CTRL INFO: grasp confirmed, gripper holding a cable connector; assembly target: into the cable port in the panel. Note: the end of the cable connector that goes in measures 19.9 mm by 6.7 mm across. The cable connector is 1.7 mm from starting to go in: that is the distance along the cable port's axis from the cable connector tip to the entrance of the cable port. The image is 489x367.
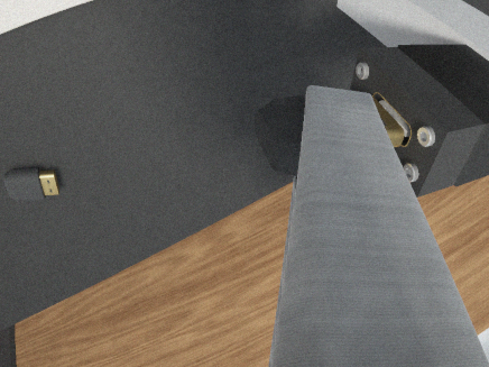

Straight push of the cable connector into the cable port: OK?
Yes. It's lined up and straight, so slide it straight in.

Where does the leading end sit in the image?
(385, 120)

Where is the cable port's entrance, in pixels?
(389, 118)

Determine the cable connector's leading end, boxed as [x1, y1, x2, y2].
[366, 92, 406, 149]

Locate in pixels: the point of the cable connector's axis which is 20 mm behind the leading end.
(326, 129)

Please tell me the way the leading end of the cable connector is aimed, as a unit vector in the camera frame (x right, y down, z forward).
[0.90, -0.16, 0.41]

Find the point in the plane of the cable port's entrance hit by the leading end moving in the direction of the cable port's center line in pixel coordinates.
(389, 119)
